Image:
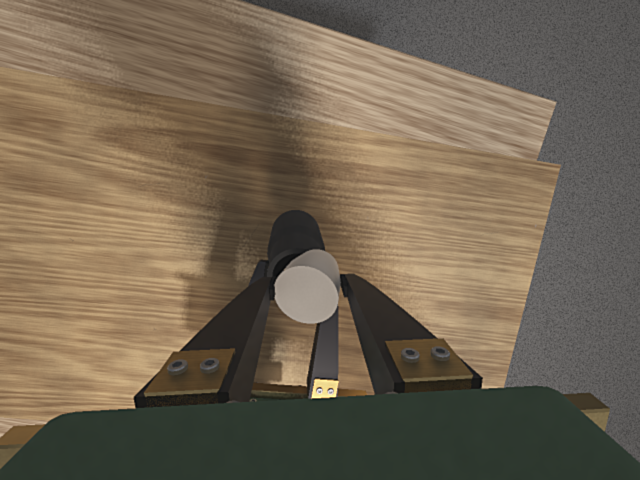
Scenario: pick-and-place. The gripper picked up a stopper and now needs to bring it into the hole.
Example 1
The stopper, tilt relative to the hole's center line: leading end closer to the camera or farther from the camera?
Closer
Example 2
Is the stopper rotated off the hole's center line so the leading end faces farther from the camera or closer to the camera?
Closer
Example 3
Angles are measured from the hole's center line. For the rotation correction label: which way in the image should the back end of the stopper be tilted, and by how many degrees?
Right, 17°
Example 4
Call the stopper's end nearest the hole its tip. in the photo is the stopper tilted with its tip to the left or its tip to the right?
right
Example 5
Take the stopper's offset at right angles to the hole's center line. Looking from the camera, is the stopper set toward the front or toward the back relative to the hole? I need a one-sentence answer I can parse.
It is set toward the front.
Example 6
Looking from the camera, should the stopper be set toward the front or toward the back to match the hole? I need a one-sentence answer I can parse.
It should be set toward the back.
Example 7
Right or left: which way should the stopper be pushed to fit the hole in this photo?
It should be pushed to the left.
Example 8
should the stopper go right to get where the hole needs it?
no
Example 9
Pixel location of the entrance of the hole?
(297, 276)
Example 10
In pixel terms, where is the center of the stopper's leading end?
(318, 268)
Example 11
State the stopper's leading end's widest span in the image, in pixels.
42 px
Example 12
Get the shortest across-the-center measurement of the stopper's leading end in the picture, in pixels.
36 px
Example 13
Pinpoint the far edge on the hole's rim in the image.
(300, 298)
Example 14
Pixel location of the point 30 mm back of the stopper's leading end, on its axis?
(305, 295)
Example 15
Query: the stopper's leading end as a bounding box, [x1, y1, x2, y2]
[298, 249, 338, 286]
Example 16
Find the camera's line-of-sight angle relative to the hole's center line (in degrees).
25°
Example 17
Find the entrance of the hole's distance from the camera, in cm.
19.3 cm
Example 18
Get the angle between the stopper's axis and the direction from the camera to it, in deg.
30°
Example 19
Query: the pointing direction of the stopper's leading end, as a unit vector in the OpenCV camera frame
[0.20, -0.37, 0.91]
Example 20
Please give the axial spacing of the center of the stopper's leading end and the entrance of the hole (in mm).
11.0 mm
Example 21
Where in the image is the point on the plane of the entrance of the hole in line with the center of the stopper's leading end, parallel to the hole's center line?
(316, 261)
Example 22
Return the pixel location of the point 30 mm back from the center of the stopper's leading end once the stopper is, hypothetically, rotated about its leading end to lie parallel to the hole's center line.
(322, 292)
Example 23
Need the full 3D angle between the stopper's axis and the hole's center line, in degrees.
17°
